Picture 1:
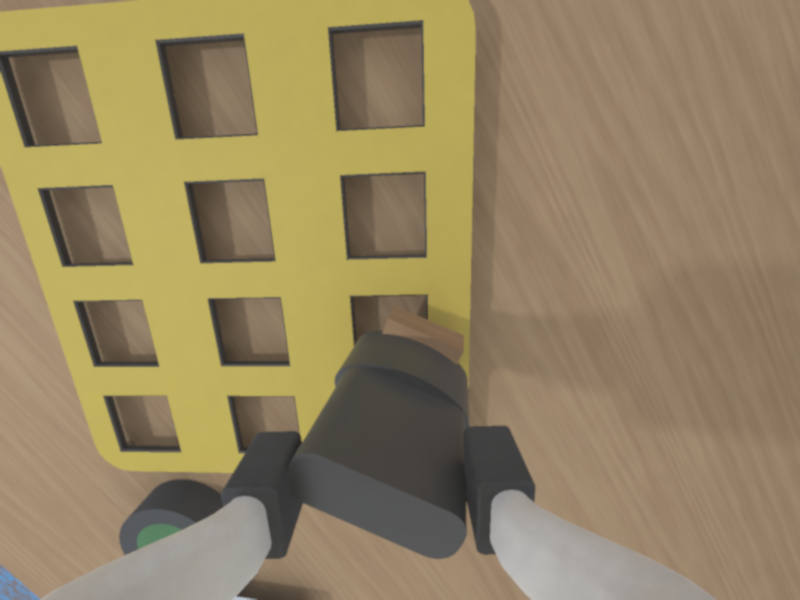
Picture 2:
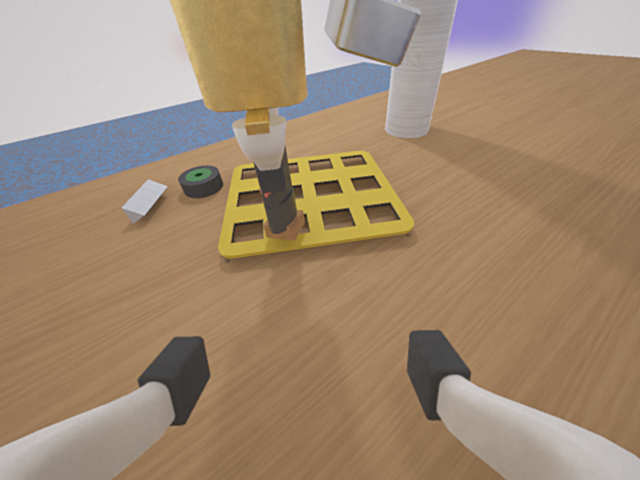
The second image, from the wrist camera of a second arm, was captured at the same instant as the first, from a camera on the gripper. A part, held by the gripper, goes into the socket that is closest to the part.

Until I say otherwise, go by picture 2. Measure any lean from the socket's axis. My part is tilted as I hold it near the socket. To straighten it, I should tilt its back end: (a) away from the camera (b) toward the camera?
b

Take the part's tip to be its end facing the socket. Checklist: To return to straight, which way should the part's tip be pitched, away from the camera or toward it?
The tip should be pitched 6° away from the camera.

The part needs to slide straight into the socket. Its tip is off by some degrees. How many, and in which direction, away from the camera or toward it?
6 degrees, toward the camera.

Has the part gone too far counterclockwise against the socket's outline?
No

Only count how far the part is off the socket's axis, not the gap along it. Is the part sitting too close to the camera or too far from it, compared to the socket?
Too close

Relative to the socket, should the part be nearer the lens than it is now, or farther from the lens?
Farther

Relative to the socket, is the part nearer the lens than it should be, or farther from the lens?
Nearer

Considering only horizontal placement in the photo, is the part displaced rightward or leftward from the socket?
It's displaced leftward.

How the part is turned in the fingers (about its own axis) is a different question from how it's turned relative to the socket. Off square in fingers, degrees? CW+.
+23°

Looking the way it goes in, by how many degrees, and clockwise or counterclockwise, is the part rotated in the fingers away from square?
It's rotated 23° clockwise away from square.

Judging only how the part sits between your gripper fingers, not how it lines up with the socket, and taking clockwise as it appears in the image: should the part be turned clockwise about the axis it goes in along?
No
